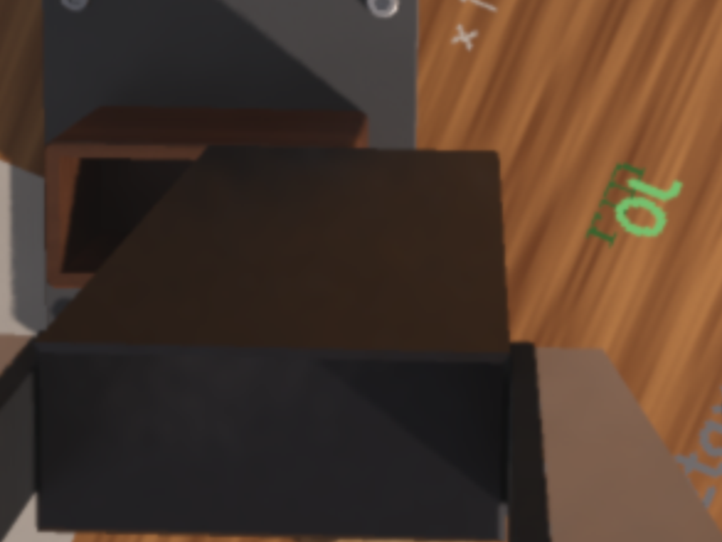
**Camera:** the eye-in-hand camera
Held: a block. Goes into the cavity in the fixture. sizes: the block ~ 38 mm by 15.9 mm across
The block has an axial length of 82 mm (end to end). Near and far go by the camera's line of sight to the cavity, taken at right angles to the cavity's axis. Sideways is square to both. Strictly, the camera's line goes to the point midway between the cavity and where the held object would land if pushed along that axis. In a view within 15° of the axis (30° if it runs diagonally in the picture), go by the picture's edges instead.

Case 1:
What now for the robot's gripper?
Shift the block 17.6 mm left and 14.5 mm to the far side. Then slide it straight in.
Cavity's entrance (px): [198, 218]
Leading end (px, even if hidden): [353, 206]
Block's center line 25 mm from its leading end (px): [336, 256]
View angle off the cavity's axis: 17 deg
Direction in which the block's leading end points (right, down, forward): [0.01, -0.12, 0.99]
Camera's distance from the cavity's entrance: 22.2 cm
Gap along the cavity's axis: 10.5 mm
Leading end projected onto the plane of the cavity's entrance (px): [359, 188]
